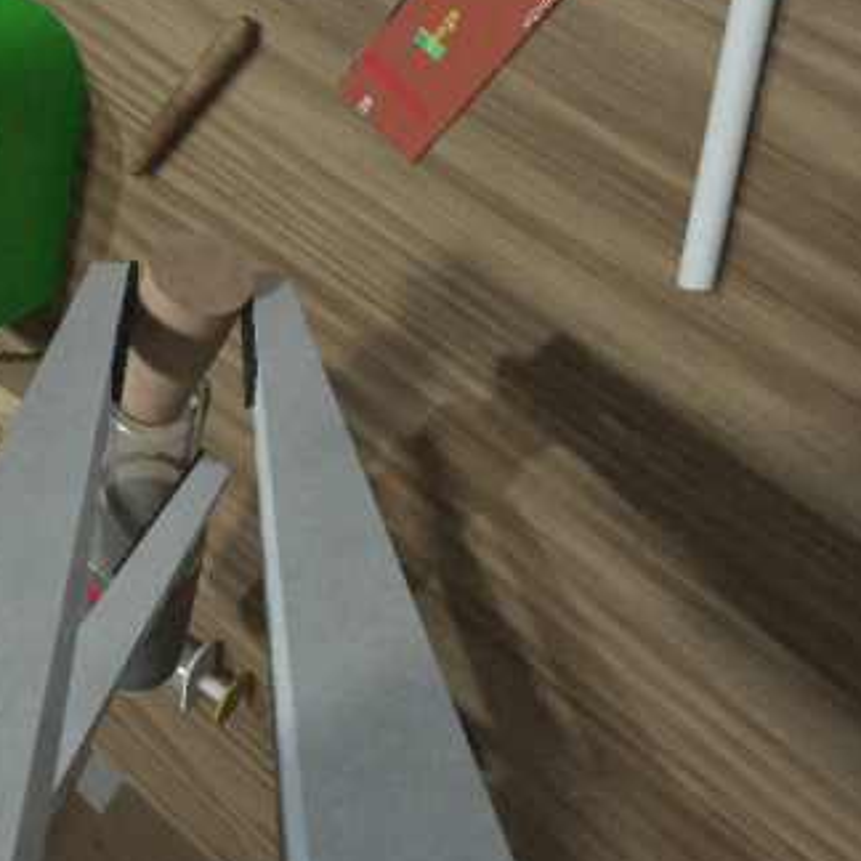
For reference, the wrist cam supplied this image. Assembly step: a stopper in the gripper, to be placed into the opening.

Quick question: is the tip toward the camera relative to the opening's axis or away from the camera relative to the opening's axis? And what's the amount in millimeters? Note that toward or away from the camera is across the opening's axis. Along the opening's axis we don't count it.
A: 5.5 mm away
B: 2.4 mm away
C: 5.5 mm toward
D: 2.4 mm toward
D

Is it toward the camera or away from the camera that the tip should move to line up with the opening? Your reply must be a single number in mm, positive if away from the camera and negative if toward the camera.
2.4

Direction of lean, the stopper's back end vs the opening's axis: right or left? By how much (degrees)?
right, 11°

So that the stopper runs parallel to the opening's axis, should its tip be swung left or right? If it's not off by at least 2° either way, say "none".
right

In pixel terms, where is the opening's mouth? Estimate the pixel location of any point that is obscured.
[155, 390]

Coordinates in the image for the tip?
[151, 390]

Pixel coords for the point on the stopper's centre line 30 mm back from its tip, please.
[198, 279]

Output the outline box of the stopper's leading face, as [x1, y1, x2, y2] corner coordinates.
[115, 360, 187, 422]

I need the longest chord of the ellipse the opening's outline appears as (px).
86 px

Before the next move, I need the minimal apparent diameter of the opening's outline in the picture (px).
71 px

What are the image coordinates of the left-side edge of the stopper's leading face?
[115, 384]

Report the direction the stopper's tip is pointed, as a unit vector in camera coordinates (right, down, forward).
[-0.30, 0.58, 0.76]

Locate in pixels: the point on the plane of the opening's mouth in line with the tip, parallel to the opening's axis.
[151, 401]
